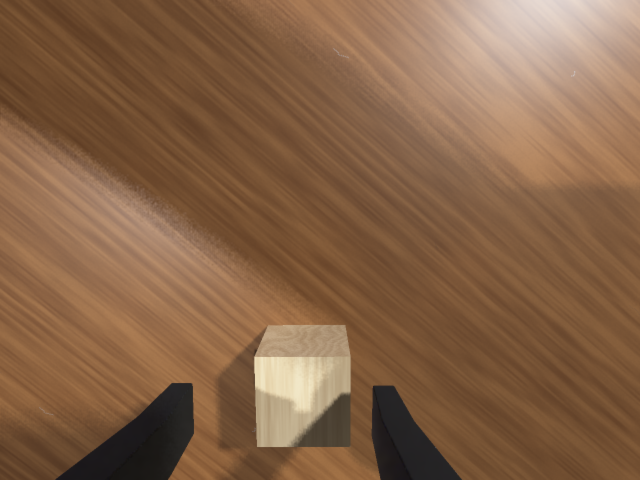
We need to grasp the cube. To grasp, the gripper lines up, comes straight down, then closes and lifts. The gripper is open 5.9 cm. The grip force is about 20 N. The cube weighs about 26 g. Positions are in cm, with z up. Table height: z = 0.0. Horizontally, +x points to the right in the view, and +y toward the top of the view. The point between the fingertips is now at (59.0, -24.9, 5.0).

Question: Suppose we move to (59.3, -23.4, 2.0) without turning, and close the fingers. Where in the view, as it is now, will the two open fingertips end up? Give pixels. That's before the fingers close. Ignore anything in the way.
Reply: (224, 333) and (371, 334)

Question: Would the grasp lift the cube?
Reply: Yes

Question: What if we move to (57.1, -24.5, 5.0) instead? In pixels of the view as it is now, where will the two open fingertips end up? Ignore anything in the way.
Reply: (137, 397) and (316, 399)
